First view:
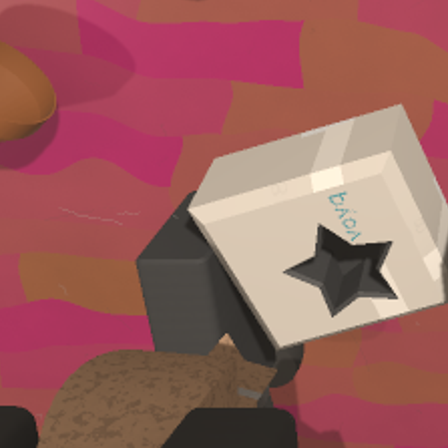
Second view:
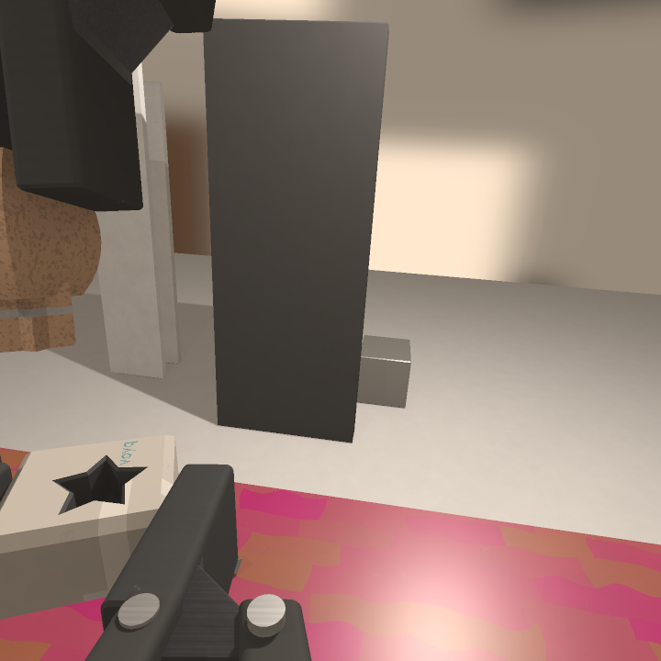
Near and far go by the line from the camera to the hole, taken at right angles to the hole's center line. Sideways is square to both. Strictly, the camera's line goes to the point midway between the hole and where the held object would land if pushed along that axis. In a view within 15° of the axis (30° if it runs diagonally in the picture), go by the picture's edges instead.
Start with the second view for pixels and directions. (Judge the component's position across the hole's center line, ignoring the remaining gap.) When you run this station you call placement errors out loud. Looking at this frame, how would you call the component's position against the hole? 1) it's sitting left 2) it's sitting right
1
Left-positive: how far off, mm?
5.6 mm
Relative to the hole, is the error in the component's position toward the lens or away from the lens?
Away from the lens
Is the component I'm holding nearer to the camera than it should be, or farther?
It's farther than it should be.
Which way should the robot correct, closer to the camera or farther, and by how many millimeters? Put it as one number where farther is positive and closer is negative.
-8.2 mm
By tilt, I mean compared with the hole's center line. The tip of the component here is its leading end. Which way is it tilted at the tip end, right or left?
left
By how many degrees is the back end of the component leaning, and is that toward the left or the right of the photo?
4°, toward the right.
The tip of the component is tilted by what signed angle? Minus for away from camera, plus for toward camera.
+14°
